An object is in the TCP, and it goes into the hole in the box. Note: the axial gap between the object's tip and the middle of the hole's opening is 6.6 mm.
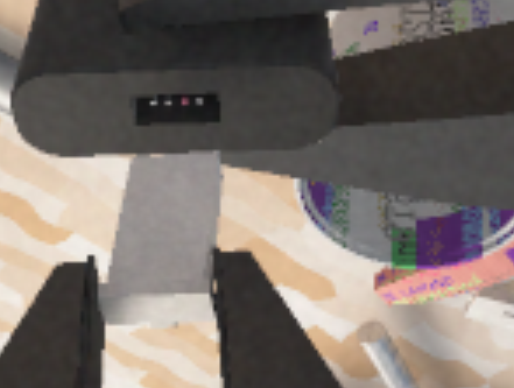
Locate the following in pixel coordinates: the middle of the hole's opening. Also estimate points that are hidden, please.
(175, 109)

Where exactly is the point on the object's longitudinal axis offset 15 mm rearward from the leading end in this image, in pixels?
(164, 255)

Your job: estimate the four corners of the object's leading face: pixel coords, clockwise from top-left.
(131, 155), (217, 149), (223, 175), (139, 180)

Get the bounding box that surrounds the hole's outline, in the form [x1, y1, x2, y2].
[130, 93, 220, 125]

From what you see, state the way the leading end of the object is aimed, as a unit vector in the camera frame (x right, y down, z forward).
[0.08, -0.71, 0.70]

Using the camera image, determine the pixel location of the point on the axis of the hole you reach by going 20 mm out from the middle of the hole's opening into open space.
(169, 219)

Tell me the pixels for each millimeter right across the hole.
7.7

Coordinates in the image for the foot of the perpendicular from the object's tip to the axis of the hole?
(173, 142)

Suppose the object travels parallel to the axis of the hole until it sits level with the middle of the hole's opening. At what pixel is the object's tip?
(179, 131)

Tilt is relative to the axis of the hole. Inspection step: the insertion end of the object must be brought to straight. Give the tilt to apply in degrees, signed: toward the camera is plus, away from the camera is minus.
-2°

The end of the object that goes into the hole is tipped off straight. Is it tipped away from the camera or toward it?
toward

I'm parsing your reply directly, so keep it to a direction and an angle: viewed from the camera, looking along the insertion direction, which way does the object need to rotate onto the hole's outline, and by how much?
clockwise 6°

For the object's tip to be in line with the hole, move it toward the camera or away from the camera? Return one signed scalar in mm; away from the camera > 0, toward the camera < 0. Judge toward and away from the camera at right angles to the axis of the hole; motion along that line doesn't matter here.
-3.7

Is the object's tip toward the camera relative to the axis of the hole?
No

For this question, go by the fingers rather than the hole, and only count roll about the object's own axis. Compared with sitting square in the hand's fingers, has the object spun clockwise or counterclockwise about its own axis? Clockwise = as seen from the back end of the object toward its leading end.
Counterclockwise

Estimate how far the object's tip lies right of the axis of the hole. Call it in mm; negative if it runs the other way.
0.6

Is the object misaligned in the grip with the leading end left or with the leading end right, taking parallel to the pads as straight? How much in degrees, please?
8 degrees right
